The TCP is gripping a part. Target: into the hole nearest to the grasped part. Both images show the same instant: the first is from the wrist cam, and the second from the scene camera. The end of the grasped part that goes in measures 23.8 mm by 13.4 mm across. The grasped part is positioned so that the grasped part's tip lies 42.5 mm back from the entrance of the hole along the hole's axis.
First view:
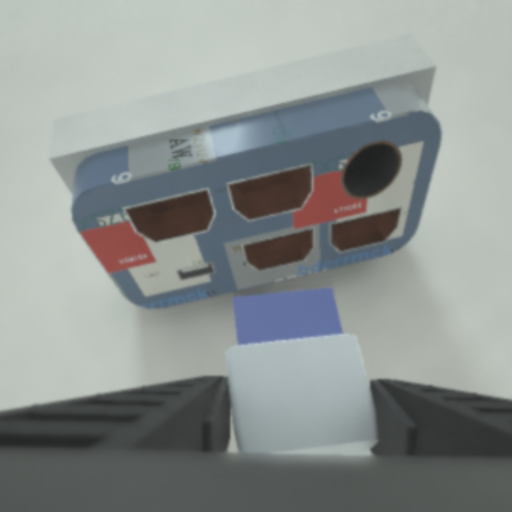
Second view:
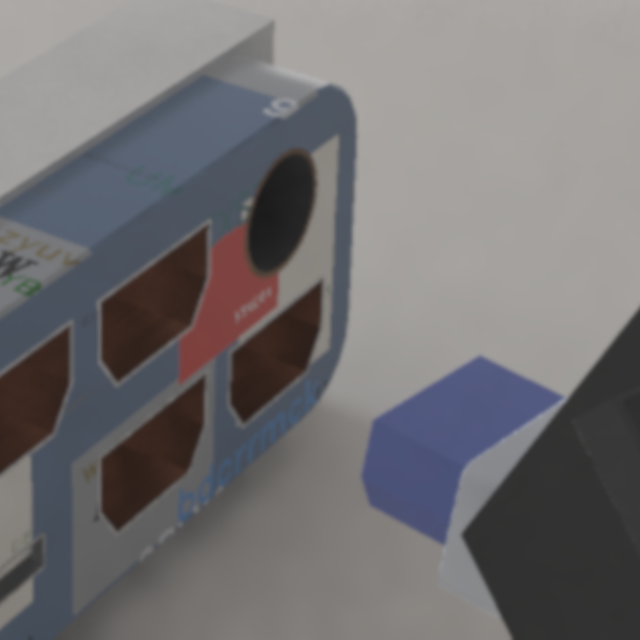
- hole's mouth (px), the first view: [272, 195]
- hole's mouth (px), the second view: [155, 308]
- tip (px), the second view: [416, 433]
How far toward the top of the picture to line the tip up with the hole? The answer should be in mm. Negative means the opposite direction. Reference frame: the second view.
3
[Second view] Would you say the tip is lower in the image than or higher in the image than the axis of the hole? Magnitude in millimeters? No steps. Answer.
lower, 3 mm
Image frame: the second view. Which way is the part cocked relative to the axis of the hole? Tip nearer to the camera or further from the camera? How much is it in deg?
0 deg
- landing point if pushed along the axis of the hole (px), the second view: [127, 324]
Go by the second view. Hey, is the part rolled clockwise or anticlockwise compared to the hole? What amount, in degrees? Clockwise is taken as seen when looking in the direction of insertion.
clockwise, 7 deg
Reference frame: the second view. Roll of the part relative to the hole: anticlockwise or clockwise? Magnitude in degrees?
clockwise, 7 deg
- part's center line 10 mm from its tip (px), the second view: [486, 469]
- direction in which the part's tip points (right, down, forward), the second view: [-0.79, -0.35, 0.51]
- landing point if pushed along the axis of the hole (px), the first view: [252, 198]
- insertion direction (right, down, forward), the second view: [-0.83, -0.25, 0.49]
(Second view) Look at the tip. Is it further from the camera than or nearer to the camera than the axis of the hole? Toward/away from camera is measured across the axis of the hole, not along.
nearer
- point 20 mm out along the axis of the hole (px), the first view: [286, 241]
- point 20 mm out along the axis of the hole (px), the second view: [285, 356]
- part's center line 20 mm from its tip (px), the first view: [293, 380]
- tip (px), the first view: [281, 307]
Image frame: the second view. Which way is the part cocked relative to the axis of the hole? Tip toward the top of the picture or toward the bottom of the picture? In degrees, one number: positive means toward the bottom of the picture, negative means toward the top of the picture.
-6
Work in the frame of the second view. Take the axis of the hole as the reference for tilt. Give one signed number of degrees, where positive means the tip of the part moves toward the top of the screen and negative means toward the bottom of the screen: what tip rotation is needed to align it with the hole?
-6
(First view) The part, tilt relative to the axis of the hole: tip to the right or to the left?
right
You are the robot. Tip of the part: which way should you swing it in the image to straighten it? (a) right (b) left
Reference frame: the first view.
b
